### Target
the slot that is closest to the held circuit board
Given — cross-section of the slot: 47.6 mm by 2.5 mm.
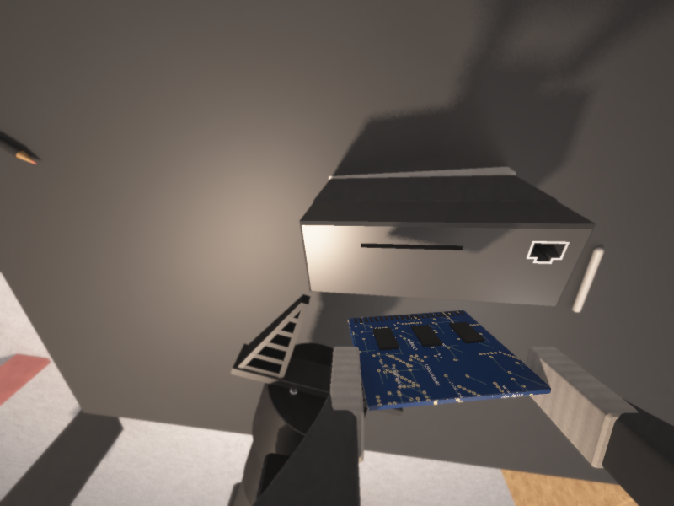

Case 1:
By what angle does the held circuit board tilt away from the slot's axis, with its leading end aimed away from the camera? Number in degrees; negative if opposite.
+11

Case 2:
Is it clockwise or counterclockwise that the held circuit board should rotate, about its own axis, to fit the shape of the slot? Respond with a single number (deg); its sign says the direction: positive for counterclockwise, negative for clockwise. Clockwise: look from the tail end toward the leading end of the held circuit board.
+1

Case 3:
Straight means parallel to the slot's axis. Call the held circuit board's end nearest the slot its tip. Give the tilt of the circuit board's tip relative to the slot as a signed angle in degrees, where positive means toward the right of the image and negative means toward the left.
-17°

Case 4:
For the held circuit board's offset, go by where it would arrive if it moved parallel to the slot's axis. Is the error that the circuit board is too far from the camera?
Yes
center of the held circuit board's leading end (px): (406, 315)
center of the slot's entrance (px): (410, 246)
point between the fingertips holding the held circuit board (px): (440, 366)
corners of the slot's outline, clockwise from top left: (360, 243), (463, 245), (462, 250), (360, 247)
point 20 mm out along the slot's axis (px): (413, 269)
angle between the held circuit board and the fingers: 7 deg
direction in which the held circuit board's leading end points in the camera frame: [-0.08, -0.28, 0.96]
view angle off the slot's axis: 29 deg
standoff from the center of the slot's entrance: 33 mm
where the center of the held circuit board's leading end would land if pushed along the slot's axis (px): (402, 269)
